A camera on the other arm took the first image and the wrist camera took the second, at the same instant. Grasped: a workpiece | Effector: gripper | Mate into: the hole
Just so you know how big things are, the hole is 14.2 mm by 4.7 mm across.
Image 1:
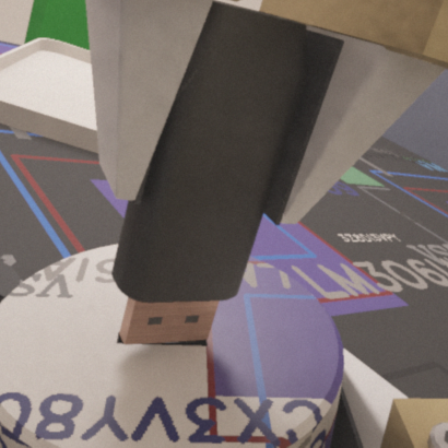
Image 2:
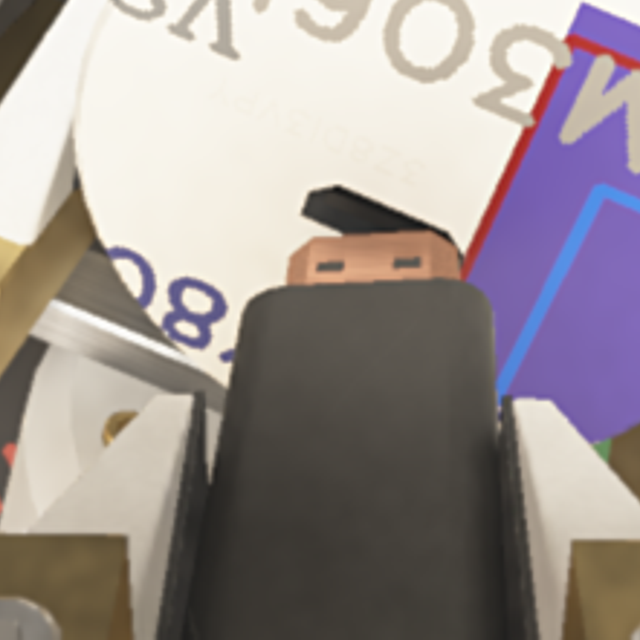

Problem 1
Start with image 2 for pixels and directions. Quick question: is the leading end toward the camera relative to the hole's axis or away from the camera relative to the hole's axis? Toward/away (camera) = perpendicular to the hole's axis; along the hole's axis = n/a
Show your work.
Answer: Image 2: leading end at [373, 254], hole at [385, 228]
Image 1: leading end at [162, 334], hole at [162, 335]
Let g be the gap along the axis, d the offset away from image 2's camera, and s the offset to the right in image 2
s ≈ 0.0 mm
In image 2 it looks 2.3 mm out along the axis: 0.62 g + 0.79 d = 2.3
In image 1 it looks 0.2 mm out along the axis: 0.79 g - 0.61 d - 0.02 s = 0.2
Solving: g = 1.6 mm, d = 1.7 mm
=> away

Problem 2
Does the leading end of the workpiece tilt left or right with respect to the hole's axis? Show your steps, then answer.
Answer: Leading end at [373, 254]
30 mm back along its center line: [352, 540]
If it were straight, that would be at [258, 523]
The difference has a component of 93.6 px right
At about 15.29 px/mm, that's 93.6 / 15.29 = 6.1 mm
Its back end leans asin(6.1 / 30) = 12° that way, so its leading end points left
=> left

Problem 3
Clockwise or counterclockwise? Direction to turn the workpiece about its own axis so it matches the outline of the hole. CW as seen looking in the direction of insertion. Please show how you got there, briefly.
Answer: Across its leading end, its midline runs from [289, 258] to [457, 249]
Matched to the hole, that would run from [292, 231] to [453, 276]
So it's rolled about 23° counterclockwise
=> clockwise
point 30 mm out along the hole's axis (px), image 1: [167, 159]
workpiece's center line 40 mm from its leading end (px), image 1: [230, 86]
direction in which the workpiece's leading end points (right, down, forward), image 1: [-0.25, 0.91, 0.33]
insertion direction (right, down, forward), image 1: [-0.05, 0.92, 0.39]
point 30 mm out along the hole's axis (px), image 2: [273, 489]
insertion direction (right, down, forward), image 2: [0.23, -0.42, 0.88]
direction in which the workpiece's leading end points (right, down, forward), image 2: [0.02, -0.45, 0.89]
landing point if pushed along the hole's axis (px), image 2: [378, 243]
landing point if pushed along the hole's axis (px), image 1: [161, 342]
